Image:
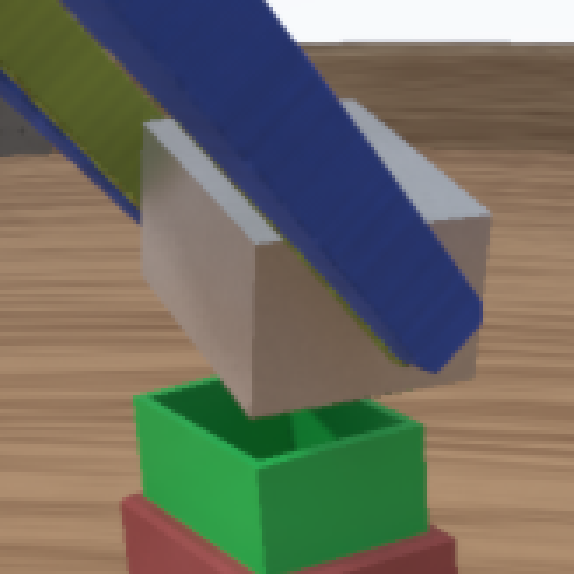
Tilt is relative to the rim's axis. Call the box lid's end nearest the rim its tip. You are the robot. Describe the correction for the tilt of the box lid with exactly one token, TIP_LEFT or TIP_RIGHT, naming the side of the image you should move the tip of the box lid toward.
TIP_RIGHT
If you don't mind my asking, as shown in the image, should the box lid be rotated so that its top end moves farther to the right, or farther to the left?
Its top end should move 5° farther to the left.
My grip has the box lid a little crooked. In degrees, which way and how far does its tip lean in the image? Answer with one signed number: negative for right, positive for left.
5°
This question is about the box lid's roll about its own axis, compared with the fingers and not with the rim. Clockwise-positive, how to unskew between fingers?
-7°
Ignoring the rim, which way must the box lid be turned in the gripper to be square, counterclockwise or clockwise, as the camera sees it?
It must be turned counterclockwise in the gripper.
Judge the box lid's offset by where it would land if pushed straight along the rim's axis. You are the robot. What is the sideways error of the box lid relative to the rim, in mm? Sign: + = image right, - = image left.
+2.9 mm
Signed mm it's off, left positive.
-2.9 mm
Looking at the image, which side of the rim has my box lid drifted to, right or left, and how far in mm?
Right, 2.9 mm
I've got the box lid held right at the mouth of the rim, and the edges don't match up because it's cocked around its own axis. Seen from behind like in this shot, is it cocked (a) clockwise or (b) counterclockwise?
a
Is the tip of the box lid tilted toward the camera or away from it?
away
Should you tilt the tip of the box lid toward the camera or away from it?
toward
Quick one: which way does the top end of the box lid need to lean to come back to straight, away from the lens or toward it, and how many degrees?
Away from the lens, 10°
